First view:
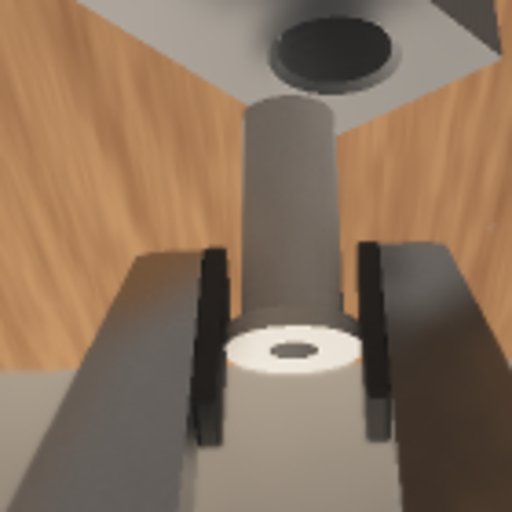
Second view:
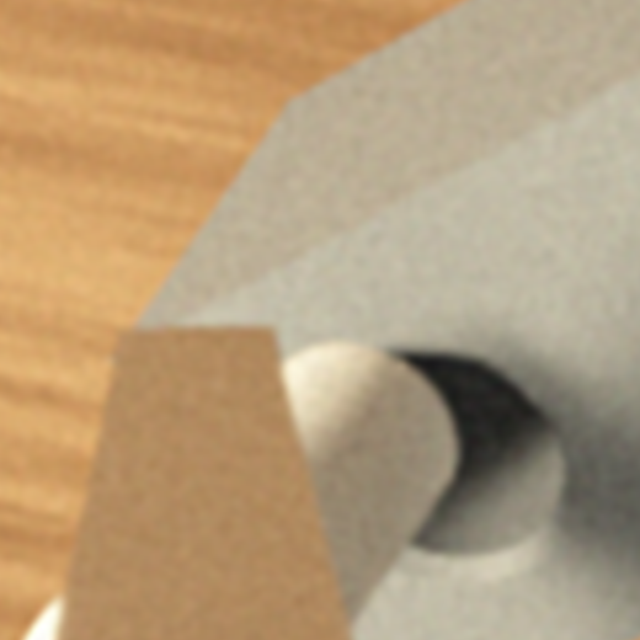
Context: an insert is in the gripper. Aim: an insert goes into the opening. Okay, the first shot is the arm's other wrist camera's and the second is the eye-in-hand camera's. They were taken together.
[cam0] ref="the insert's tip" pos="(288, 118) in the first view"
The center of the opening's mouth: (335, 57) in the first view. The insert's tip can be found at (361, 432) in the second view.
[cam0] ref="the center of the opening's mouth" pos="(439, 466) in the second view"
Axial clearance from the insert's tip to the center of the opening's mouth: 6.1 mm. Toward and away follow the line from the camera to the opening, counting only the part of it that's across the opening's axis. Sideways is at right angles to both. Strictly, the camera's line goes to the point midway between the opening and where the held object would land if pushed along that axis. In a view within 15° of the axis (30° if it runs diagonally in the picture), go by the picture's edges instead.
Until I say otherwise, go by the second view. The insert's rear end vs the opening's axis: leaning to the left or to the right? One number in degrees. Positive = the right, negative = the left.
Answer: -4

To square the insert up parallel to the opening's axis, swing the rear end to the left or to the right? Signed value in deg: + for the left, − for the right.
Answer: -4

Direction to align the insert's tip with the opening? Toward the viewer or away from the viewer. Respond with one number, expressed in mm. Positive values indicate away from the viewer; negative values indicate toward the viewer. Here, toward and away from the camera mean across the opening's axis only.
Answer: 4.0

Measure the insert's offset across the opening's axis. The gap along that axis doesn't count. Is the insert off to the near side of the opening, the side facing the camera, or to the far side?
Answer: near
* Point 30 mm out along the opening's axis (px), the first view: (347, 311)
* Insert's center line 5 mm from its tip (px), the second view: (325, 482)
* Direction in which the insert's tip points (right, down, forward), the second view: [0.39, -0.52, 0.76]
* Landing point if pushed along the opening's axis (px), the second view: (395, 371)
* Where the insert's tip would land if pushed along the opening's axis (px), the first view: (287, 72)

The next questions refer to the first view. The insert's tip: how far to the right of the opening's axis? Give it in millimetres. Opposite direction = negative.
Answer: -5.3

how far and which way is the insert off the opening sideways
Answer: 5.3 mm left
